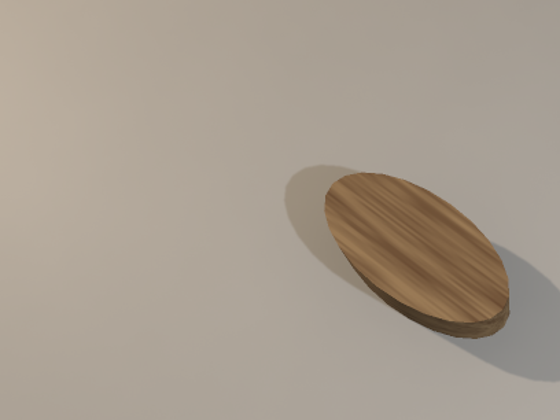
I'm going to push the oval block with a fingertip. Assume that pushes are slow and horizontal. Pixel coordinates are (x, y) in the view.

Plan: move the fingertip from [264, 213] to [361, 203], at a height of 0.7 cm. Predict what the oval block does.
It slides, and turns clockwise by about 15° (seen from above).
